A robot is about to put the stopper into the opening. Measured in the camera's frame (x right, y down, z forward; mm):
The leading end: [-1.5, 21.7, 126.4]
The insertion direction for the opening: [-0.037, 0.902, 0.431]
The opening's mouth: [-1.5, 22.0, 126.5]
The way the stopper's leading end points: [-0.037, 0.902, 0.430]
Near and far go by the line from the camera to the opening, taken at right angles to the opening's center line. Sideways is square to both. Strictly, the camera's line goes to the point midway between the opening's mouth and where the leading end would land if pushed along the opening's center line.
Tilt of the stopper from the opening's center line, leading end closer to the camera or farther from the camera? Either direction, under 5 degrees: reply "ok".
ok
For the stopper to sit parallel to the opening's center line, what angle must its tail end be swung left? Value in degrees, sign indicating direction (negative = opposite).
0
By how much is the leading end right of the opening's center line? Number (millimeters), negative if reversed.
0.0
